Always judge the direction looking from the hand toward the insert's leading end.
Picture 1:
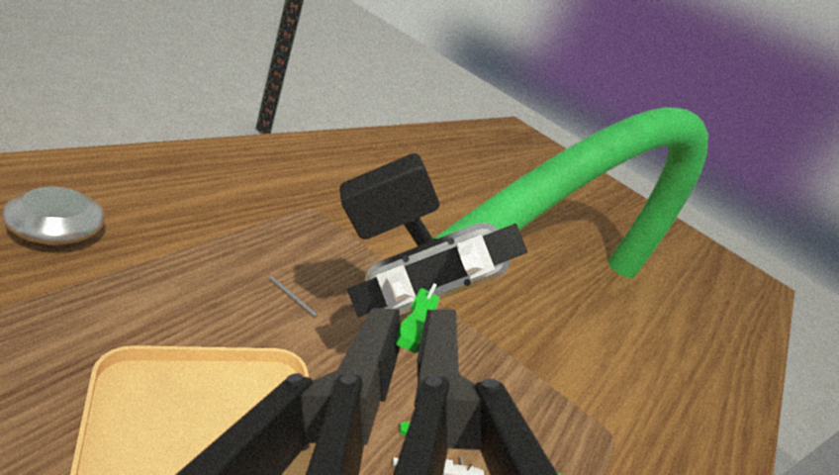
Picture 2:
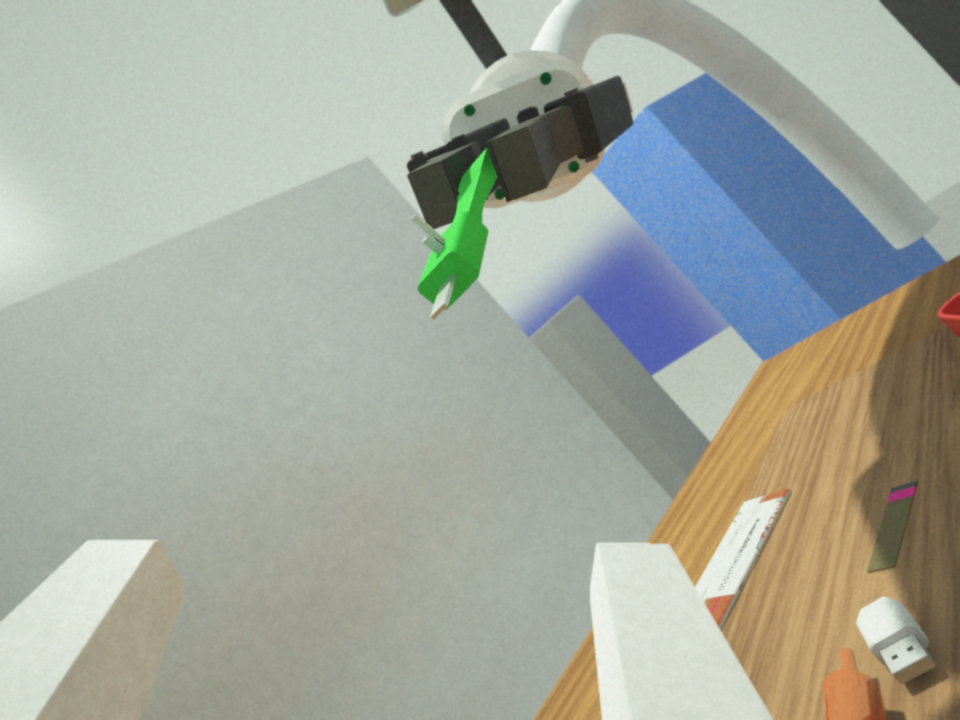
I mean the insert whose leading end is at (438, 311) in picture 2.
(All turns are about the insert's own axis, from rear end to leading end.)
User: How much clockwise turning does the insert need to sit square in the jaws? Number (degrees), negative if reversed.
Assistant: -26.7
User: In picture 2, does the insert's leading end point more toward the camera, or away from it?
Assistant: Toward
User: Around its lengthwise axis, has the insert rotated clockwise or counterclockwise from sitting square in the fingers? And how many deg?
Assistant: 26.7° clockwise
